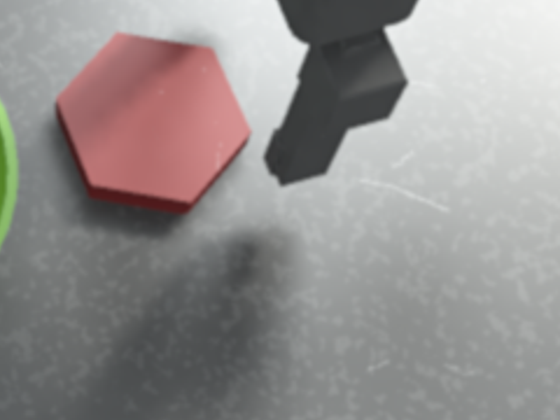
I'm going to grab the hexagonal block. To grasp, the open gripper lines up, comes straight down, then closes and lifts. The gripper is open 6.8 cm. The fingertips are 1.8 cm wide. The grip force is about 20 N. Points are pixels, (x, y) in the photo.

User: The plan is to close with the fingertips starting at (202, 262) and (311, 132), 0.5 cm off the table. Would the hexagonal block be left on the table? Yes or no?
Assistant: Yes
